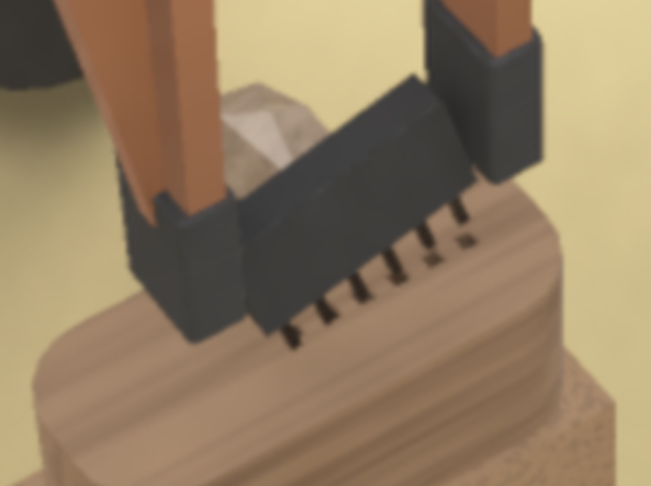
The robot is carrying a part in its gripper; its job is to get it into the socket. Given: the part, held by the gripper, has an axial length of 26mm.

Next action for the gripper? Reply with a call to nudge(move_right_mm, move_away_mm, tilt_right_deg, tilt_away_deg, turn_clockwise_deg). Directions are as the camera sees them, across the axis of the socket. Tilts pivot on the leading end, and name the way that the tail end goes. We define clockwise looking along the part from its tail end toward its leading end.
nudge(0.2, 2.8, 13, 7, 0)
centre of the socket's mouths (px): x=380, y=285
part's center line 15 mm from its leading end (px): x=345, y=215
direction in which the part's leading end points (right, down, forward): [0.29, 0.59, 0.75]
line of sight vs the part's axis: 35.2°
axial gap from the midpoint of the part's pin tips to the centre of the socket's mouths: 4.1 mm
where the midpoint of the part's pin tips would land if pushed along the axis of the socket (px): x=380, y=303
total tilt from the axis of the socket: 15.1°
